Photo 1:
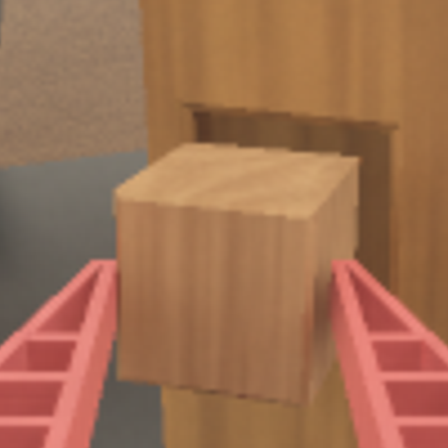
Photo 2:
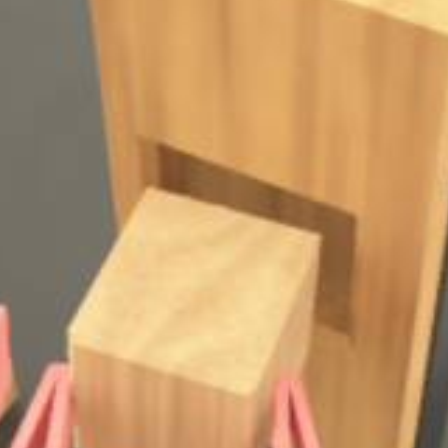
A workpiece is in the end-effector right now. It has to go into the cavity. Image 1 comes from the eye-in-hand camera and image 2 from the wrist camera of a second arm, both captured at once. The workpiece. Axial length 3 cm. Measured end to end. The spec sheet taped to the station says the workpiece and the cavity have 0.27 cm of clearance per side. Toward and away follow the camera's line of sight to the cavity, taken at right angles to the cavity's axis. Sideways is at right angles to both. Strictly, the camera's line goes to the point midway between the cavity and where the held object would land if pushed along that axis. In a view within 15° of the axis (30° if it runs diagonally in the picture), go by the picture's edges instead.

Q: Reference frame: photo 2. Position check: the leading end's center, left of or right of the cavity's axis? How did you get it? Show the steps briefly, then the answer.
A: Leading end at [232, 267], cavity at [249, 250]
Gap along the axis ≈ 3.9 mm
Pushed straight in, it lands at [243, 247]
Its miss has a component of 6.2 px left
Scale that way ≈ 6.81 px/mm
Offset = 6.2 / 6.81 = 0.9 mm
=> Left
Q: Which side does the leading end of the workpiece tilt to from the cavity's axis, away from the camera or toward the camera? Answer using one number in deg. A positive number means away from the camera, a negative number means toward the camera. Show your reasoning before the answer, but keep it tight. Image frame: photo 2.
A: Leading end at [232, 267]
20 mm back along its center line: [184, 369]
If it were straight, that would be at [169, 374]
The difference has a component of 10.2 px toward the camera
At about 3.3 px/mm, that's 10.2 / 3.3 = 3.1 mm
Its tail end leans asin(3.1 / 20) = 9° that way, so its leading end points away from the camera
=> 9
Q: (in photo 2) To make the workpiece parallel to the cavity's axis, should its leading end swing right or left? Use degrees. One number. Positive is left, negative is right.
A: -4
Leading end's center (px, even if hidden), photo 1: [270, 232]
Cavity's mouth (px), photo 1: [285, 223]
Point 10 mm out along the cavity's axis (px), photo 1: [261, 250]
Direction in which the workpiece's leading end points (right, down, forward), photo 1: [0.29, -0.24, 0.93]
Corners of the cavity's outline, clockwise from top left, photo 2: [150, 147], [351, 222], [342, 345], [161, 274]
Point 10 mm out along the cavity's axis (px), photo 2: [219, 301]
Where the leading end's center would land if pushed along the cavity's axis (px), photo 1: [279, 222]
